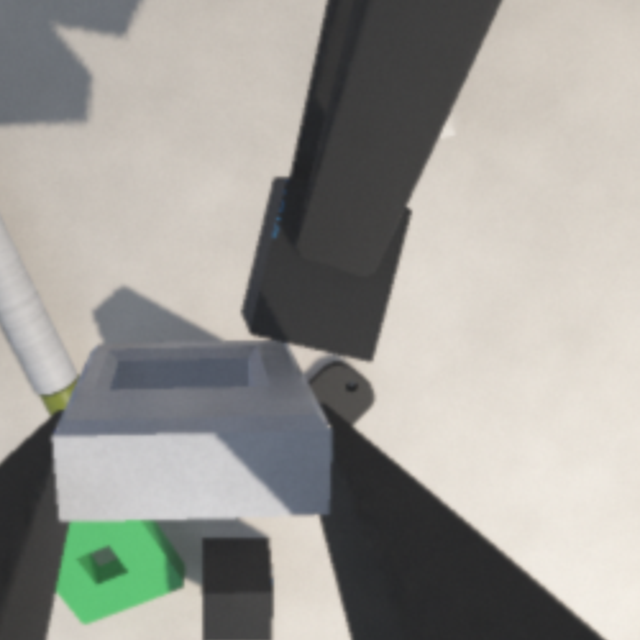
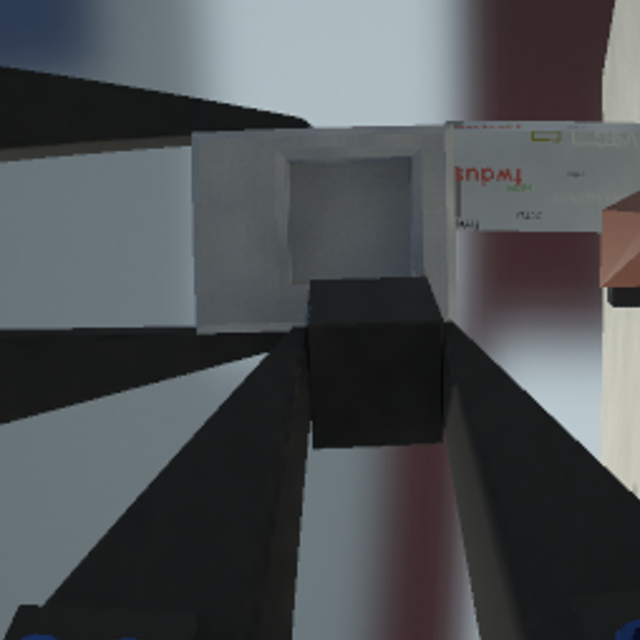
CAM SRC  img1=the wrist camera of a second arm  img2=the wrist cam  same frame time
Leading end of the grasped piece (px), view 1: (302, 337)
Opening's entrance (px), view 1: (182, 366)
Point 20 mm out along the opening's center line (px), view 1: (180, 259)
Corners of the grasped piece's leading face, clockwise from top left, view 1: (242, 315), (347, 339), (369, 362), (250, 335)
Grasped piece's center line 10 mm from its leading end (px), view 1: (315, 286)
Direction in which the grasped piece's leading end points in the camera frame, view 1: [-0.23, 0.94, 0.25]
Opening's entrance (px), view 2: (349, 219)
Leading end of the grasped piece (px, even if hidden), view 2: (369, 332)
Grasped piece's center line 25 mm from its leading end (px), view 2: (375, 379)
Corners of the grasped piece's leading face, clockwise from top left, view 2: (312, 281), (424, 277), (424, 381), (317, 385)
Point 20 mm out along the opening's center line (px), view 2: (346, 215)
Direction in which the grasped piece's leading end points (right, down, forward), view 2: [-0.12, -0.31, 0.94]
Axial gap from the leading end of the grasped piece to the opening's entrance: 4.2 mm
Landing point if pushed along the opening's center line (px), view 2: (369, 330)
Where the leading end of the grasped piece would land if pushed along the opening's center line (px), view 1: (302, 358)

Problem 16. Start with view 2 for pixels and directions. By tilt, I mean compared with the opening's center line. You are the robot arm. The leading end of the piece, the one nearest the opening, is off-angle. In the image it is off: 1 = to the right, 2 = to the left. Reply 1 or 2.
2

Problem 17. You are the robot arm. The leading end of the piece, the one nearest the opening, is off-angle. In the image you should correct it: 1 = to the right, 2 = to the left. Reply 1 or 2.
1

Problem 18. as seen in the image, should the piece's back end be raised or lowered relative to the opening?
it should be raised.

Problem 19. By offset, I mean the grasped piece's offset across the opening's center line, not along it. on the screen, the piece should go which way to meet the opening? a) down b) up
b

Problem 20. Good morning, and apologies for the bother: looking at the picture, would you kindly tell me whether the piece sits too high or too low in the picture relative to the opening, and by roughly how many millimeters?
Too low, by 22.8 mm

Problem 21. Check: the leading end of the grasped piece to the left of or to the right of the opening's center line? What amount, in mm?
Right, 4.1 mm

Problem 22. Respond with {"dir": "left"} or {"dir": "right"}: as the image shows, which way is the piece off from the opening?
{"dir": "right"}

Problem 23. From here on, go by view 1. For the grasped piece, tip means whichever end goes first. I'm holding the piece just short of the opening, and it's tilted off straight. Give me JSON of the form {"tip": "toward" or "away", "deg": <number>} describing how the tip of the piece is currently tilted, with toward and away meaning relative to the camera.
{"tip": "toward", "deg": 3}

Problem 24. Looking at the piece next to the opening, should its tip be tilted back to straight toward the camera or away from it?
Its tip should be tilted back away from the camera.
